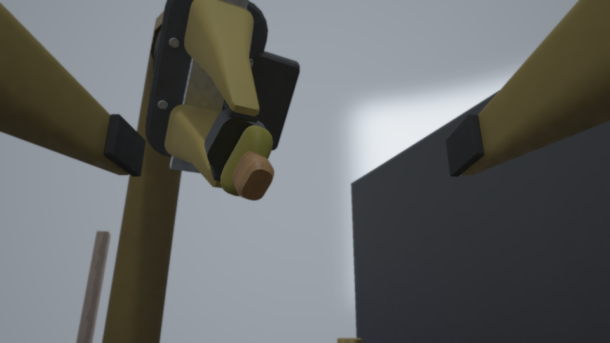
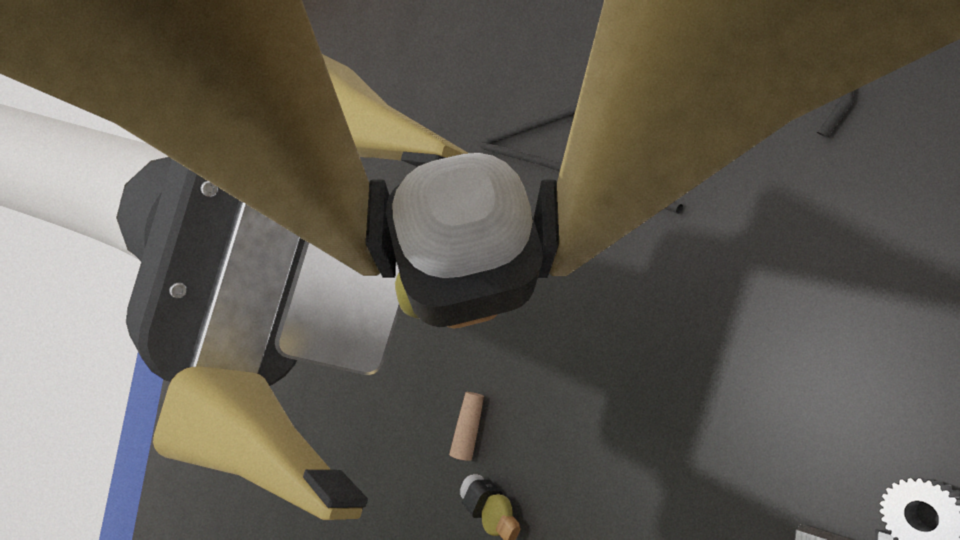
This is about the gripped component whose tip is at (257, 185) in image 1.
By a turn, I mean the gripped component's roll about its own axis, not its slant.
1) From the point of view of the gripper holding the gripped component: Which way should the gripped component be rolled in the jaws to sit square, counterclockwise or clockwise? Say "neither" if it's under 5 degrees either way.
Clockwise

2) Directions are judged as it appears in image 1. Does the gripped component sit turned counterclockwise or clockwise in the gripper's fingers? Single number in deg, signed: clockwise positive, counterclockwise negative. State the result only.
14.4
